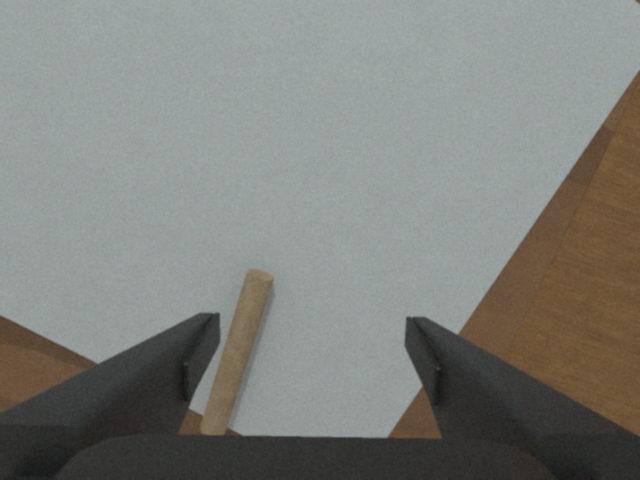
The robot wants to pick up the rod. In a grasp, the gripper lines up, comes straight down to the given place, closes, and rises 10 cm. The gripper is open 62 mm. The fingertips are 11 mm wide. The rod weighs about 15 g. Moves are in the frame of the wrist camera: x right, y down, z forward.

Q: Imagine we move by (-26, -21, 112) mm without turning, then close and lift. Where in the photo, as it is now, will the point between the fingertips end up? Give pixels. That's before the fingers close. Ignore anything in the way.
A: (273, 254)

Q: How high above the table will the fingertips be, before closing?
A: 7 mm

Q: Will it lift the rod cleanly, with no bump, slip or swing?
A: No

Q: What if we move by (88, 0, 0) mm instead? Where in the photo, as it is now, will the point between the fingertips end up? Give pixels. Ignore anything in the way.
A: (575, 329)

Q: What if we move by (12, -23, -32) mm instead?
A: (358, 265)

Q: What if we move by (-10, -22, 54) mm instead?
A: (293, 256)

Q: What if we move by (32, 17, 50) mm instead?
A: (385, 343)

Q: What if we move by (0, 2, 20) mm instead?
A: (313, 322)

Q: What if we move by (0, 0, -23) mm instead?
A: (311, 346)

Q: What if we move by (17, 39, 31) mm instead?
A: (355, 408)
